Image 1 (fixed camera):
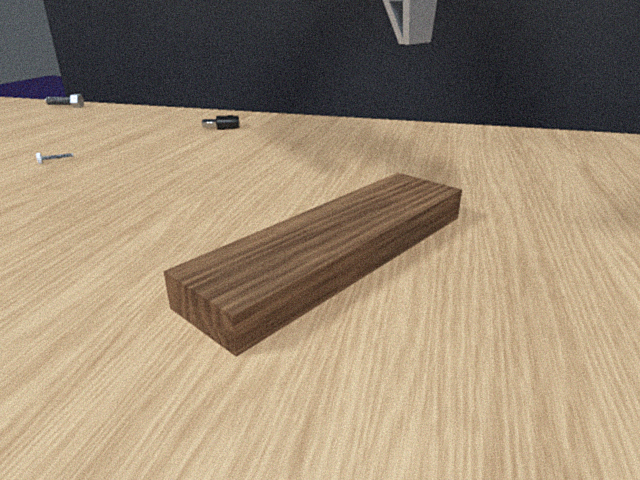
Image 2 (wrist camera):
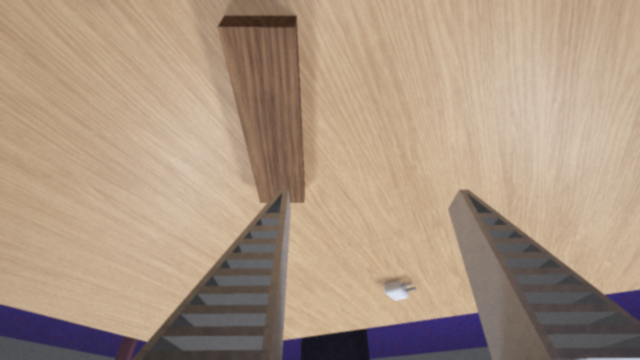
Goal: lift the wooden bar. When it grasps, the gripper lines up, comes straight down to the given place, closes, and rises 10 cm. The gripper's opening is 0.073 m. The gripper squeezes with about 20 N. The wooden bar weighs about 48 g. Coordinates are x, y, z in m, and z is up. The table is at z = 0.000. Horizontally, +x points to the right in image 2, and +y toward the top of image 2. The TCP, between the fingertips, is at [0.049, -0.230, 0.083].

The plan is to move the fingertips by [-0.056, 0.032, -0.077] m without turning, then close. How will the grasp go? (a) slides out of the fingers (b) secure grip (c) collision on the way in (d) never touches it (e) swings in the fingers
b

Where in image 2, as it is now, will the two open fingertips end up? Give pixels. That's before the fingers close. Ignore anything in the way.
[190, 50] and [325, 51]

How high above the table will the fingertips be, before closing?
0.007 m
